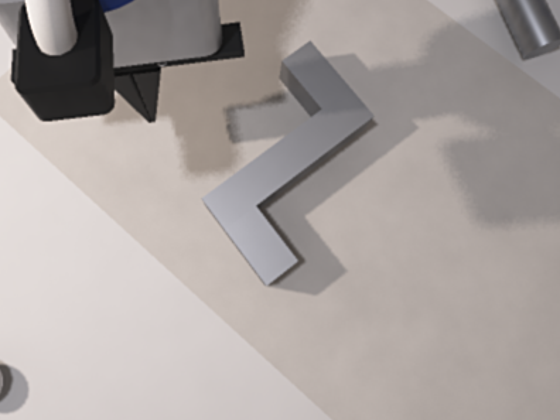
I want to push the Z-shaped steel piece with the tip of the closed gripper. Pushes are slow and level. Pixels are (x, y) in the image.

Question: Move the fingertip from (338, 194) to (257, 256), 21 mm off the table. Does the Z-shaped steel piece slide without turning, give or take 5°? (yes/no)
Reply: no
